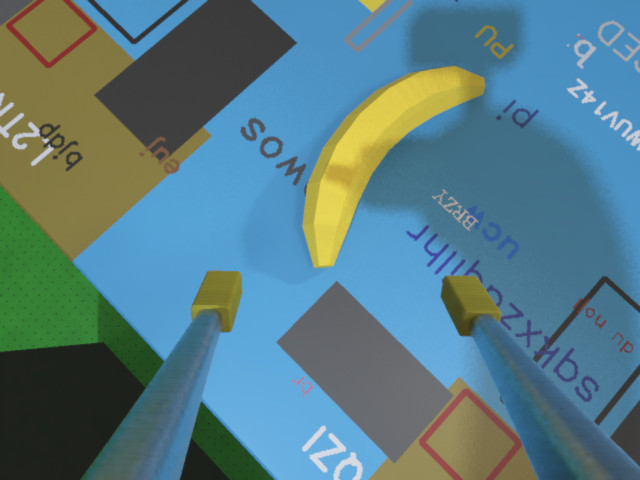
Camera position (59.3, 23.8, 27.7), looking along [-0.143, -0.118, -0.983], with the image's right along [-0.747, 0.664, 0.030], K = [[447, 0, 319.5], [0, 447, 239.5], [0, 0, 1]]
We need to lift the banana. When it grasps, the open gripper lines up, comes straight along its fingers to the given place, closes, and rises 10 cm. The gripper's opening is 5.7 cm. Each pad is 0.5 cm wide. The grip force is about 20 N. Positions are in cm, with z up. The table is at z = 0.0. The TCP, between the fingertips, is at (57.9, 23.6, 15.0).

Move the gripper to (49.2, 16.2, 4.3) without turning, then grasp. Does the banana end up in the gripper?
No.

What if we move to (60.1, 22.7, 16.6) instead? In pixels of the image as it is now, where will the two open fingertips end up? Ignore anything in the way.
(137, 307) and (370, 312)

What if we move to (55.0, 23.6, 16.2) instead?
(320, 206) and (531, 211)

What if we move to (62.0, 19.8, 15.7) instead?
(25, 273) and (241, 278)
